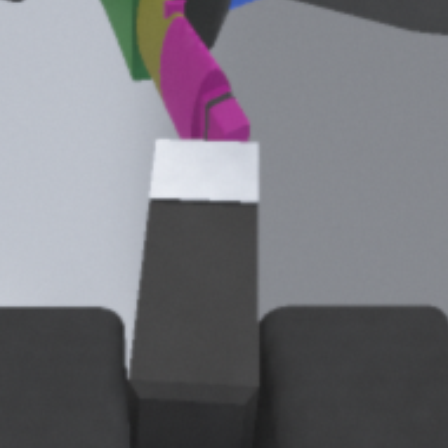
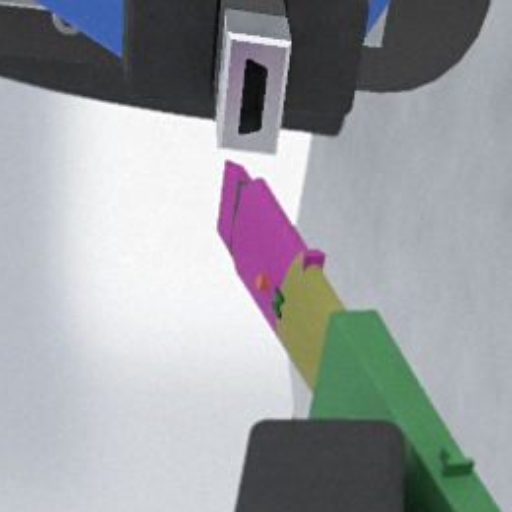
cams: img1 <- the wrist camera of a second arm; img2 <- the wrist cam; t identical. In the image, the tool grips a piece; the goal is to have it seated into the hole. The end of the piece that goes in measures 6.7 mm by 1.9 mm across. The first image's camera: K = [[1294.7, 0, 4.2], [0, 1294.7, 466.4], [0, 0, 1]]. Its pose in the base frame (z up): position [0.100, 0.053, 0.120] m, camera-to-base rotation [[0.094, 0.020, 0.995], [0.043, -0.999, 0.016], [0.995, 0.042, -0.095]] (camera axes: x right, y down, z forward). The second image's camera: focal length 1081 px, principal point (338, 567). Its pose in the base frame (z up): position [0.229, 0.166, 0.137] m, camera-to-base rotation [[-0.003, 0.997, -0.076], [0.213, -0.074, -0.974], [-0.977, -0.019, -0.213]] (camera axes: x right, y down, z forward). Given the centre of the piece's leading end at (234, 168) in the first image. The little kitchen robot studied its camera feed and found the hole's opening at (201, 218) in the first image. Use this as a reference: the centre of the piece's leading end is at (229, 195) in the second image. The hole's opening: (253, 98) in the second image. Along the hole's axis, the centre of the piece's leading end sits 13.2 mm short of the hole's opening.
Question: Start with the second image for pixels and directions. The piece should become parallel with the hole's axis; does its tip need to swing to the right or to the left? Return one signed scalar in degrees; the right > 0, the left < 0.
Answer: 15

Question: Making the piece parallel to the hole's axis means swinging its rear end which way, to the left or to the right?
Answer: Left

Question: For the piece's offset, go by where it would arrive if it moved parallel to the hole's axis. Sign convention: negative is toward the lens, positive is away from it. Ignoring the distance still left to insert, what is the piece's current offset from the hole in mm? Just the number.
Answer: 3.1

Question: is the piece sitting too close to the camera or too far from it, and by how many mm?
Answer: too far from the camera, 3.1 mm

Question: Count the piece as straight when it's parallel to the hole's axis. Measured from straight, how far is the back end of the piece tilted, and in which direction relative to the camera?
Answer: 4°, away from the camera

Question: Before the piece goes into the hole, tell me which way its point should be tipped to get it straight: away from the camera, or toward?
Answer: Away

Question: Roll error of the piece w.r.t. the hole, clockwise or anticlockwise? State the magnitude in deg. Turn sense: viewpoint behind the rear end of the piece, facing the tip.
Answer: Clockwise, 1 degree
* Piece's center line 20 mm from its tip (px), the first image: (169, 54)
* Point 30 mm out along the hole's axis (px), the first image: (212, 21)
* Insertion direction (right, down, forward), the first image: [-0.14, 0.65, -0.74]
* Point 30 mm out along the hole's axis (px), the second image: (270, 254)
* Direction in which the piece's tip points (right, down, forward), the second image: [-0.36, -0.69, 0.63]
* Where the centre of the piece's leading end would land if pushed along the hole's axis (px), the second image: (226, 133)
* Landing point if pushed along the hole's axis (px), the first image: (232, 270)

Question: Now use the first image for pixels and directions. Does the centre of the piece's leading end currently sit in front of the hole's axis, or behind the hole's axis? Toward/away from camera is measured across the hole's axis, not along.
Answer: Behind

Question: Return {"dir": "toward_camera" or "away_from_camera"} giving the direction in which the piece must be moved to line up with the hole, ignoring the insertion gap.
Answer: {"dir": "toward_camera"}
